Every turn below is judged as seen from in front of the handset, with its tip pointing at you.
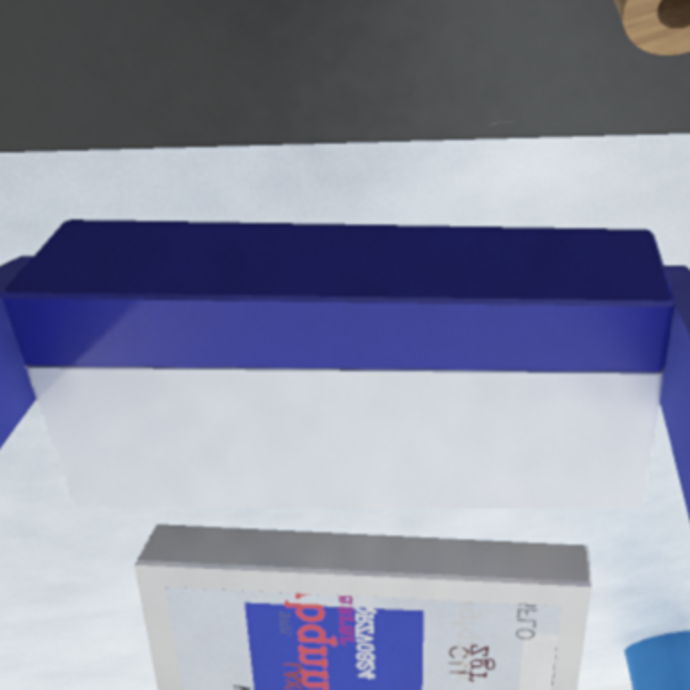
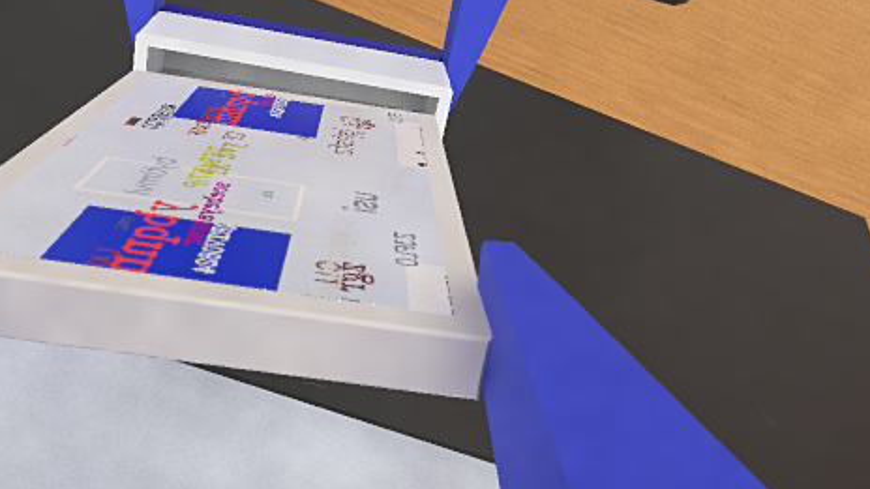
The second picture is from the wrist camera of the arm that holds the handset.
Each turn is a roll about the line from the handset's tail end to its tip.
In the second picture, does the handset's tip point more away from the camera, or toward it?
Away
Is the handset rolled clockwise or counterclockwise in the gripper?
Counterclockwise
